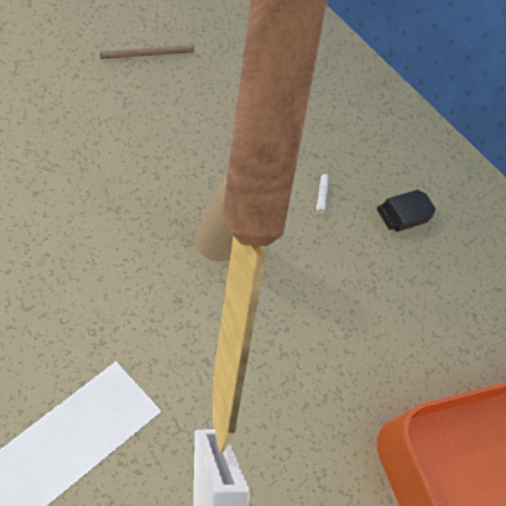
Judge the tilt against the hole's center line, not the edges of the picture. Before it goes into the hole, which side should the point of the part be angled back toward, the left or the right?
It should be angled back toward the right.
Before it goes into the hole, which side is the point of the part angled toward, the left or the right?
It's angled toward the left.
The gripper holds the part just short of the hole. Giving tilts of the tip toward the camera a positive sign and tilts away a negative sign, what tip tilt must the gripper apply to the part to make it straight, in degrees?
+7°
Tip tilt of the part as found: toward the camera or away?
As found, the tip is tilted 7° away from the camera.
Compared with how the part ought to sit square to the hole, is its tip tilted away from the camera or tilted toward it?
Away from the camera
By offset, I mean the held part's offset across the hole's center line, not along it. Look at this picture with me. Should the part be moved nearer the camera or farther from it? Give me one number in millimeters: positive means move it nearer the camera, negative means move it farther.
+2.6 mm
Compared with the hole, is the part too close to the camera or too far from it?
Too far
